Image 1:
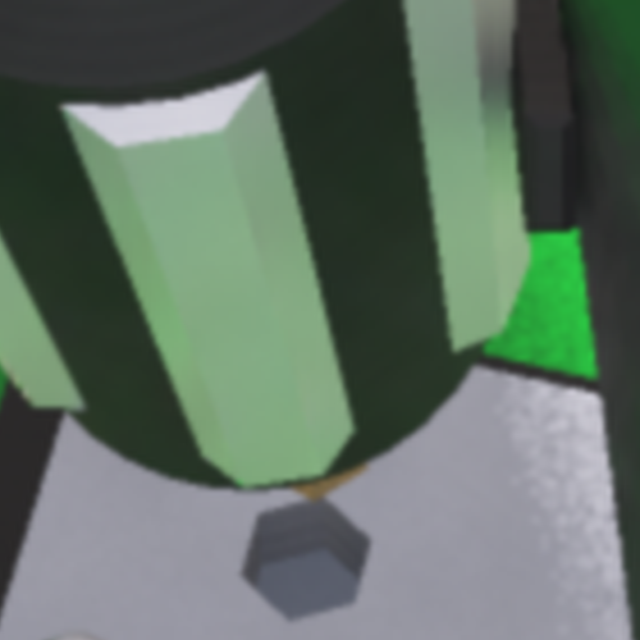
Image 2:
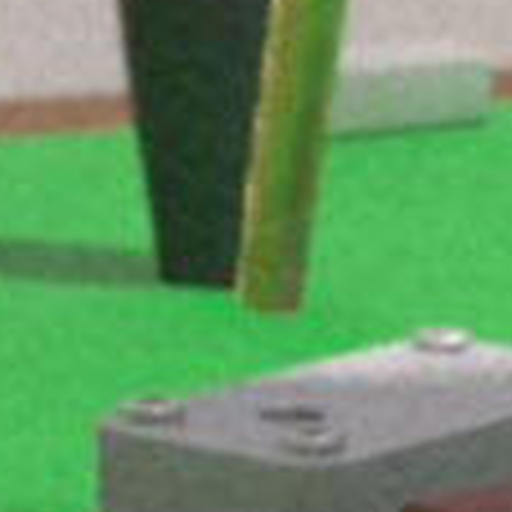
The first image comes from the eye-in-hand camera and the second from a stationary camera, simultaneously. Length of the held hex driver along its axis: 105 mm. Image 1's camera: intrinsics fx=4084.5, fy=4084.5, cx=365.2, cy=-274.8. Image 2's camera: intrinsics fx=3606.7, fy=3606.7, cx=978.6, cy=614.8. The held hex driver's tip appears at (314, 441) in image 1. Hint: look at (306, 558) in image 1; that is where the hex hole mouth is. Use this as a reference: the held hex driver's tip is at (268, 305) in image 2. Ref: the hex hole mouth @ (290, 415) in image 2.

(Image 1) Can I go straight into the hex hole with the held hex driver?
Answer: Not yet. Tilt the held hex driver's top 3° right and 10° farther from the camera, pivoting on its tip. Twist it 15° clockwise, as seen from its top. Move the held hex driver 0.8 mm left and 2.7 mm closer to the camera. Then push it straight in.
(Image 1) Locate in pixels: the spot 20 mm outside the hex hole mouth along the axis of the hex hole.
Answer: (299, 421)
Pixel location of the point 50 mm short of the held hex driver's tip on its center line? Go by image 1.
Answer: (241, 187)
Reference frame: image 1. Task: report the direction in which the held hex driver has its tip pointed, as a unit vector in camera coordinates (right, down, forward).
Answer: [0.05, 0.39, 0.92]
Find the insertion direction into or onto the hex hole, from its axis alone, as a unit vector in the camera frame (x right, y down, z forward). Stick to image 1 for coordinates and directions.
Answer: [0.01, 0.54, 0.84]
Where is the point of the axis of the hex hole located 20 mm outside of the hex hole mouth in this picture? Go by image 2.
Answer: (290, 216)
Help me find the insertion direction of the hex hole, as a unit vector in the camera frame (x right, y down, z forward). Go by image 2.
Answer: [-0.05, 0.96, 0.27]
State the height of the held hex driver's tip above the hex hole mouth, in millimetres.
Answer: 10.7 mm
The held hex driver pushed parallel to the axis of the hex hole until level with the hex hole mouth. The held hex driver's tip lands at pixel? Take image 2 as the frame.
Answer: (268, 411)
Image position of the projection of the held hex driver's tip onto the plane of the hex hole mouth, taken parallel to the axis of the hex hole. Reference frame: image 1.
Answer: (317, 513)
